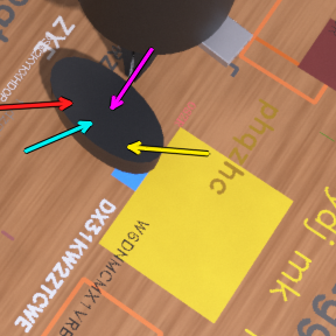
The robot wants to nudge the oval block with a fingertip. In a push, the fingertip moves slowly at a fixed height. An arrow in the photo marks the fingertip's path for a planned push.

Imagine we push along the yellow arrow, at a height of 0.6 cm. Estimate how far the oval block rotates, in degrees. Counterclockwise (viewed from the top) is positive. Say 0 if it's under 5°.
-19
